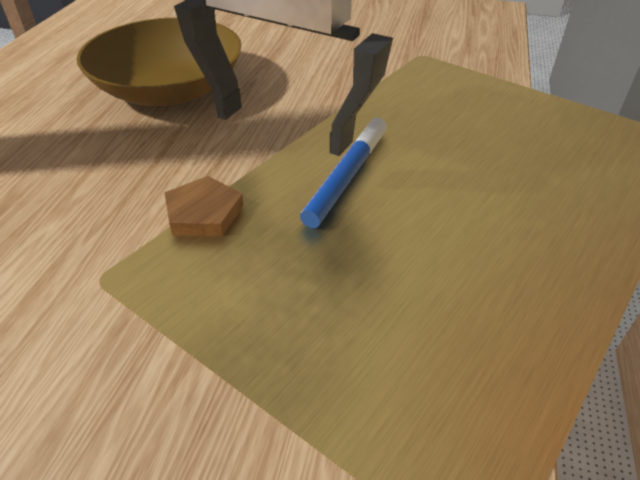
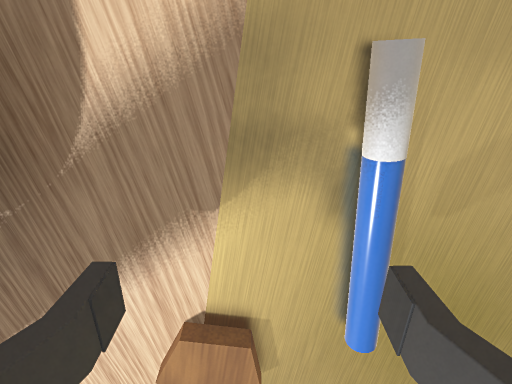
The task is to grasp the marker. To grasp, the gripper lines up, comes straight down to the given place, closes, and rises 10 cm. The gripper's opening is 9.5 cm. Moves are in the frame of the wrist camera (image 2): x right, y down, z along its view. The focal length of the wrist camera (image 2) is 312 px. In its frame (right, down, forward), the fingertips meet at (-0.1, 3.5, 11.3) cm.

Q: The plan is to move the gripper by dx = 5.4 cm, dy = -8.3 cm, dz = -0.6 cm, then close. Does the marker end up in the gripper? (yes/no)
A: yes

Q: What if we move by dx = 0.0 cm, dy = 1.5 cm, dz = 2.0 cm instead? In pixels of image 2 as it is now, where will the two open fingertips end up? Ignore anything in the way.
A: (141, 308) and (363, 311)

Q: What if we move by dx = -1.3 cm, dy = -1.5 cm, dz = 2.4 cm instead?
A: (115, 236) and (331, 239)
